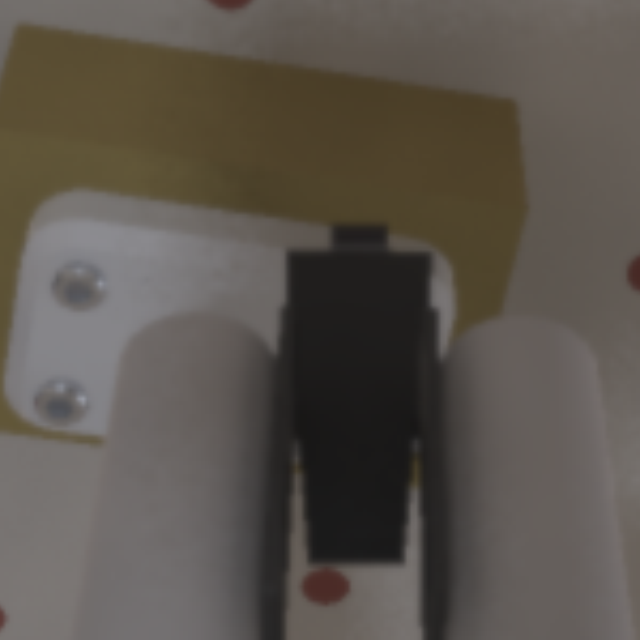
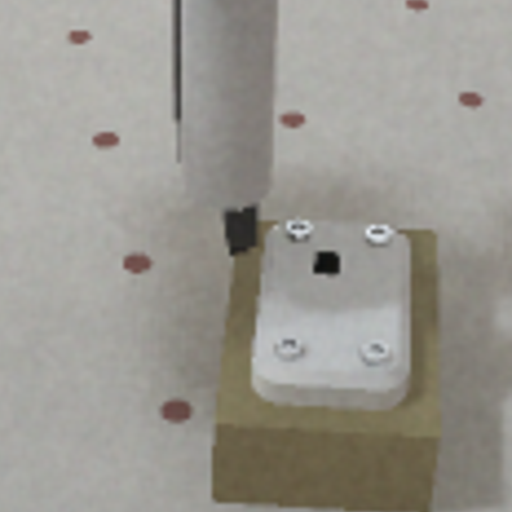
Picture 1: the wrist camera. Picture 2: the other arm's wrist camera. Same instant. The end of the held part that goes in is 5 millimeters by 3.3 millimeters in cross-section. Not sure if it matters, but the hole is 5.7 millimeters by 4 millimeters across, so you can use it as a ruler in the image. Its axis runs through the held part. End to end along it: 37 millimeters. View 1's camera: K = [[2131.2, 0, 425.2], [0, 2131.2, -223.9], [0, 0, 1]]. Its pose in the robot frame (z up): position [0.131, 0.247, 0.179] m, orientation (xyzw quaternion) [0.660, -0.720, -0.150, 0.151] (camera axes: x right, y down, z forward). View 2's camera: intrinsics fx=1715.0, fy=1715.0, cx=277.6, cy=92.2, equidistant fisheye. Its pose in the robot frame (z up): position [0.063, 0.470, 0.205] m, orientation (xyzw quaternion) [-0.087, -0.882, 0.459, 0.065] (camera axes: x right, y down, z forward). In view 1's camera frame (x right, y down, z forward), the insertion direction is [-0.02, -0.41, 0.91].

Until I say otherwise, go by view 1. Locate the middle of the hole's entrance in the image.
[306, 360]

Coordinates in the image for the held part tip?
[359, 238]

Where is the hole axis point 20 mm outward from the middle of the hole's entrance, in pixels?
[299, 521]

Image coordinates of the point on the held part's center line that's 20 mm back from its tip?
[357, 393]

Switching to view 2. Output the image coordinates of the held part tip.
[238, 245]

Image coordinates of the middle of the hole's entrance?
[326, 263]

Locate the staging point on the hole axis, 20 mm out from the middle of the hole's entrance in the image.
[333, 165]

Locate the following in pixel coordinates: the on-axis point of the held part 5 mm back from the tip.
[239, 221]

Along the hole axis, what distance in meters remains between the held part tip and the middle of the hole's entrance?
0.001 m

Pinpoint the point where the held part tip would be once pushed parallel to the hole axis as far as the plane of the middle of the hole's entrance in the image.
[238, 248]

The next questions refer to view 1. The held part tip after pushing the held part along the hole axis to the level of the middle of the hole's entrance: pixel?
[359, 233]

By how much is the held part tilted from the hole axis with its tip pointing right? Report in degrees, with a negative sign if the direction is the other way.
0

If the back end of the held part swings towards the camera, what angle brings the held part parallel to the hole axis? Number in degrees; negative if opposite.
0

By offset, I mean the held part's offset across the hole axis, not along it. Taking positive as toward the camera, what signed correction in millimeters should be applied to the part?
-14 mm

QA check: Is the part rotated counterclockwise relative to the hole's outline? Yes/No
Yes

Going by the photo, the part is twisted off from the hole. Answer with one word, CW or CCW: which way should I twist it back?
CW

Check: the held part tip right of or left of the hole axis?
Right
